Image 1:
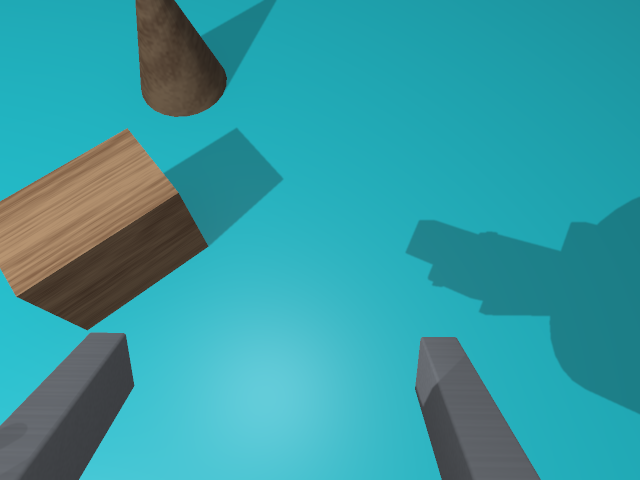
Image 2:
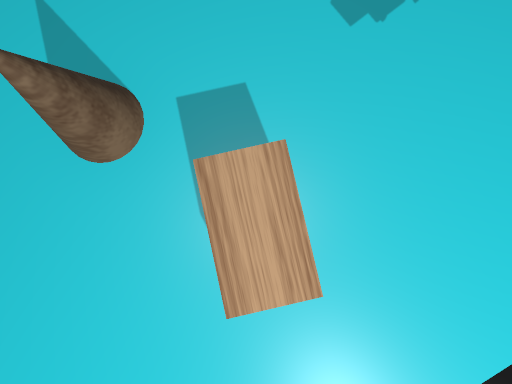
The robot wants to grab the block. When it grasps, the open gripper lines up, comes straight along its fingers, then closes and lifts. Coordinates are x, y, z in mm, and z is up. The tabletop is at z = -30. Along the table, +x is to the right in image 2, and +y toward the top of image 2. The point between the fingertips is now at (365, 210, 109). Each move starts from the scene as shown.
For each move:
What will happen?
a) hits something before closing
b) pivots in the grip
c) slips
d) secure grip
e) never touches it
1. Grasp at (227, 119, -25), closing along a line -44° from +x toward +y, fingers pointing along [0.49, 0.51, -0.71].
a
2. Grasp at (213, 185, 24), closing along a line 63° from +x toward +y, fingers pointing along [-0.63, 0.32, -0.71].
c
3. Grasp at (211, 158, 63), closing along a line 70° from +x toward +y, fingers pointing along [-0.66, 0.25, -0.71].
e
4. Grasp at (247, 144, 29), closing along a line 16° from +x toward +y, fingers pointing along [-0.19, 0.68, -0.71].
d
